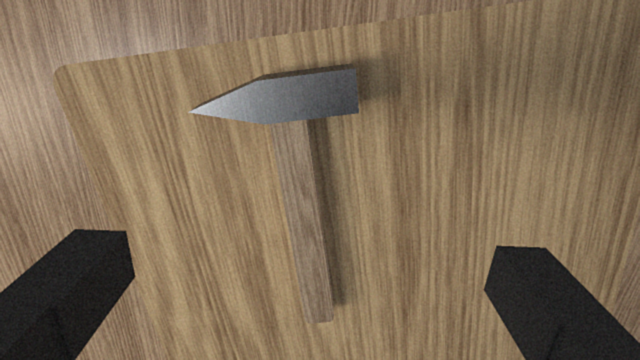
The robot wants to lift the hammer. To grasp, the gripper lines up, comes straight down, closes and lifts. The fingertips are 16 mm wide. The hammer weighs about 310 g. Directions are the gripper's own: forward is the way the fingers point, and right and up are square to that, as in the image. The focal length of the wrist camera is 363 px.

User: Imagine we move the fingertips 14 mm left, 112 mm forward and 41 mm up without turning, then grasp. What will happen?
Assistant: It slips out as the fingers close.

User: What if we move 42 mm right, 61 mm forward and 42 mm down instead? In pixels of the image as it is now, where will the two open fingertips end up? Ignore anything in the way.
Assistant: (293, 255) and (501, 263)

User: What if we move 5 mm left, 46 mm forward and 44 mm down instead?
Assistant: (185, 273) and (411, 282)
